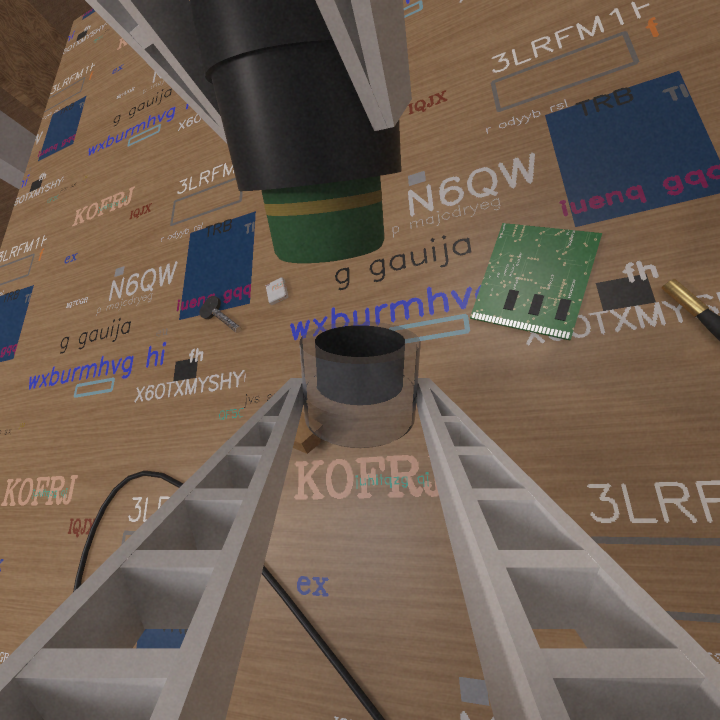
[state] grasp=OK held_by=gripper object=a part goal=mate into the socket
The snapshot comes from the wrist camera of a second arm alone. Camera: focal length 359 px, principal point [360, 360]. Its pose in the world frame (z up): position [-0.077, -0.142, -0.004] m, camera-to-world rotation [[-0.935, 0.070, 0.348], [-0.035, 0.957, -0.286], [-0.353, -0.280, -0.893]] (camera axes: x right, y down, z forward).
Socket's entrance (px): [360, 339]
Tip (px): [330, 249]
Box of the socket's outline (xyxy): [315, 325, 404, 357]
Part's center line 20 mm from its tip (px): [318, 163]
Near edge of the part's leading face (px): [328, 261]
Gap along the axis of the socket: 30.0 mm
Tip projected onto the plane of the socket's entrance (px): [333, 355]
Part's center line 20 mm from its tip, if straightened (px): [327, 162]
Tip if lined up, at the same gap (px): [360, 244]

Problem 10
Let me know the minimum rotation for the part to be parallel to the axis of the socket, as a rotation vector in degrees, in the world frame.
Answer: [7, -4, -2]

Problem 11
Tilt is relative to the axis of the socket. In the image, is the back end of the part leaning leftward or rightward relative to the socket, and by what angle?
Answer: Leftward, 6°

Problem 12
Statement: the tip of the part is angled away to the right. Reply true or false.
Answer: true

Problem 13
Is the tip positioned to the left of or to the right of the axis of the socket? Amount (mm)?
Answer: 8.3 mm left

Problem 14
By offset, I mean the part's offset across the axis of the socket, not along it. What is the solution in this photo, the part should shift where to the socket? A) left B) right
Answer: B

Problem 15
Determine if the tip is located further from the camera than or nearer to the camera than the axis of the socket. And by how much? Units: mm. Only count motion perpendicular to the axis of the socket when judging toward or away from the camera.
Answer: 13.2 mm nearer

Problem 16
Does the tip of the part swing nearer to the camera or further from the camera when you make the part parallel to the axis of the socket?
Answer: Nearer

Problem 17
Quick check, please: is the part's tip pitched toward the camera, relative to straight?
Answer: No

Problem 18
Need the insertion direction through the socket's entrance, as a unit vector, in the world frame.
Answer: [0.20, 0.76, -0.61]

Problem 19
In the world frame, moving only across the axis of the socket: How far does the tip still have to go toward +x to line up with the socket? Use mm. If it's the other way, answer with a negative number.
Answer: -3.4
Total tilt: 8°
